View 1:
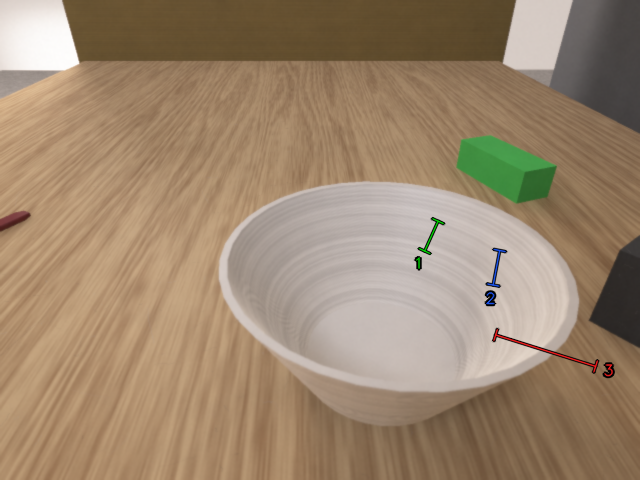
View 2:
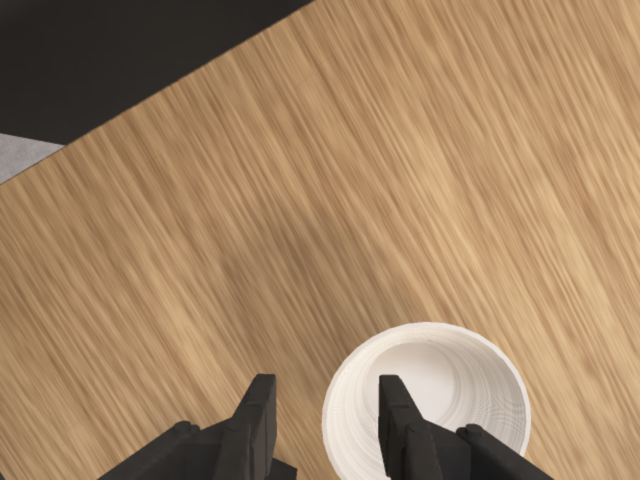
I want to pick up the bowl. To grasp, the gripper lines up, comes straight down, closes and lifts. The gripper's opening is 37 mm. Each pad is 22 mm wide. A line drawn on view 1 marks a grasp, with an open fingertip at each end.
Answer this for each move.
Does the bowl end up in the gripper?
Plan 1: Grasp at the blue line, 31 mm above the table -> No
